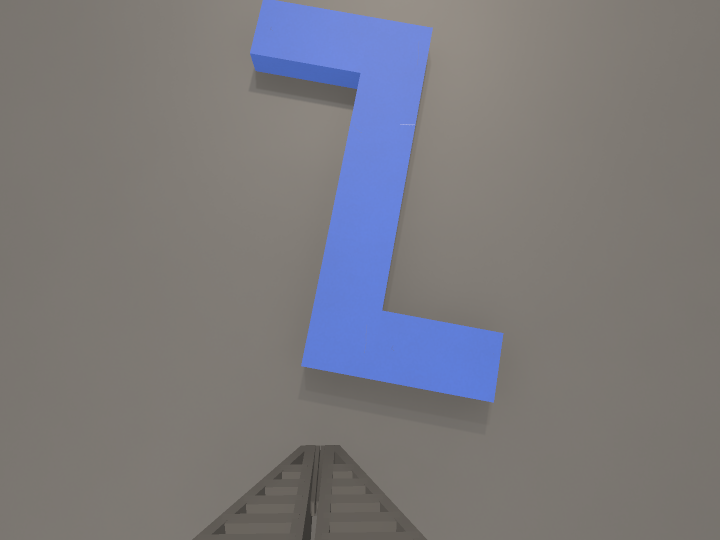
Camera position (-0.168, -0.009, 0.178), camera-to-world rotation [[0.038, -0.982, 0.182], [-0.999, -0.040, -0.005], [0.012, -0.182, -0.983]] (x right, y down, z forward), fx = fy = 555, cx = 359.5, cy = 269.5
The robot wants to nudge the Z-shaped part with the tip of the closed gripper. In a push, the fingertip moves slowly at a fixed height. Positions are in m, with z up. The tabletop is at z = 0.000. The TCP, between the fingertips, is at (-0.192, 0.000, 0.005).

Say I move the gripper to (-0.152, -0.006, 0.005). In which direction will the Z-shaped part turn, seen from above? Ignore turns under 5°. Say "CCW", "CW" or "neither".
neither

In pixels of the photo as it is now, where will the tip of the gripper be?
(345, 319)

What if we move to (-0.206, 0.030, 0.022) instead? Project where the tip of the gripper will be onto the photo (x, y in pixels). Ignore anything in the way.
(197, 512)
